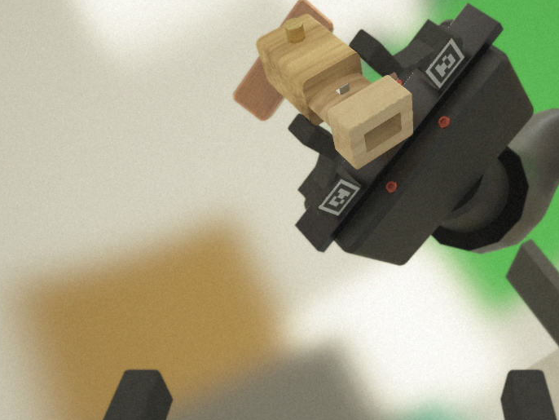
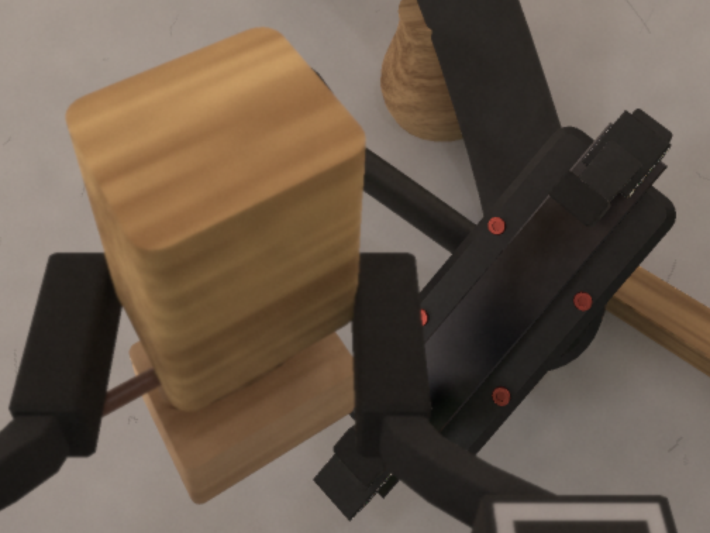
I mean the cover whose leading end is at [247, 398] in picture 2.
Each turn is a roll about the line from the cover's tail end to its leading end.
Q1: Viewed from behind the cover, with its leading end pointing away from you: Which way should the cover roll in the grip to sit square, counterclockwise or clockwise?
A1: clockwise
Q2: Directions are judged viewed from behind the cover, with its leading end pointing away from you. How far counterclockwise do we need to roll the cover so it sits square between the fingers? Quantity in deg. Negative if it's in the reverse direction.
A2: -31.3
